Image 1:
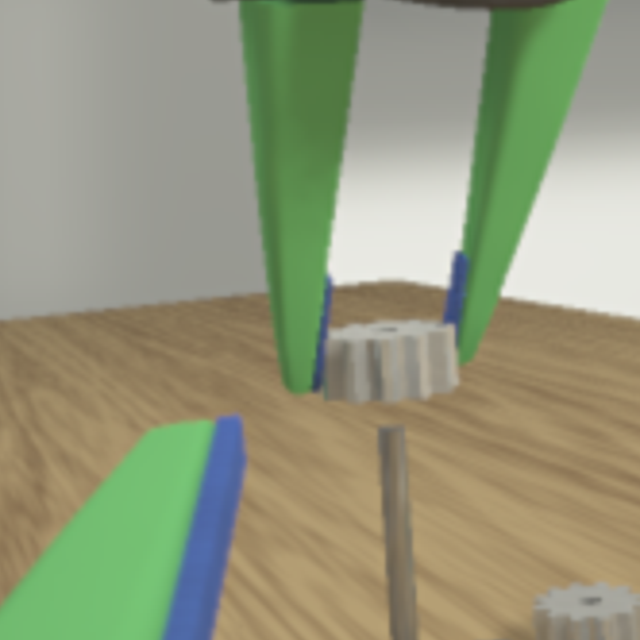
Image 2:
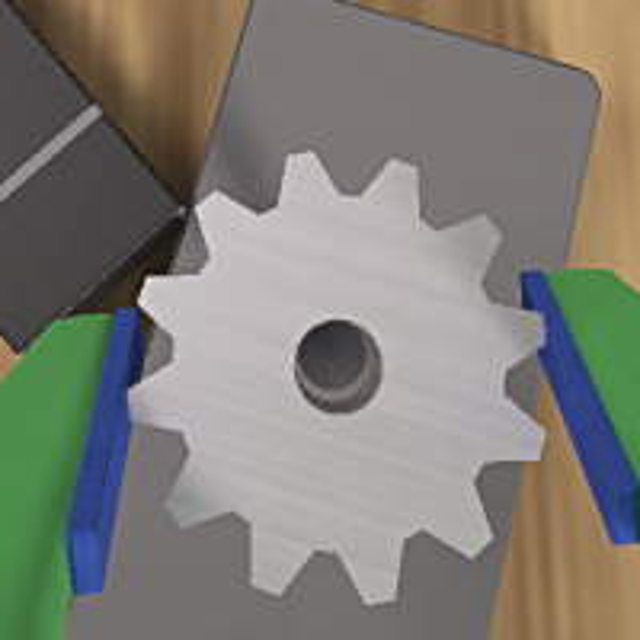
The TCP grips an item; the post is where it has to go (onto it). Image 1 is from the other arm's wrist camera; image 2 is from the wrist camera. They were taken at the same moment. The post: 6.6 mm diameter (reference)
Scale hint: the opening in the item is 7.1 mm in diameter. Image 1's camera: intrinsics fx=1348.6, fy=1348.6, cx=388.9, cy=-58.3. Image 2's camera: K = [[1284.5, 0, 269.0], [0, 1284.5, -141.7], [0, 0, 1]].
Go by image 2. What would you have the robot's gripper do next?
It's lined up and straight, so guide it straight on.
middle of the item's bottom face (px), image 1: (387, 389)
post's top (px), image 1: (390, 428)
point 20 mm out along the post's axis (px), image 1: (385, 341)
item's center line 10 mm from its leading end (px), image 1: (385, 346)
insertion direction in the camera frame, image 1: [0.07, 0.99, -0.16]
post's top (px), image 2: (331, 353)
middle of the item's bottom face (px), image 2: (332, 358)
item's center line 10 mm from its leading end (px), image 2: (336, 364)
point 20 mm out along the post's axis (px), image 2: (339, 363)
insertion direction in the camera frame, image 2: [0.02, 0.32, 0.95]
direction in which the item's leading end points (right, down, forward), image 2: [0.02, 0.32, 0.95]
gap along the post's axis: 0.88 cm
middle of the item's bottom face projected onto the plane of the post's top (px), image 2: (330, 354)
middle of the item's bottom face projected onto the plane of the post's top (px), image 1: (390, 428)
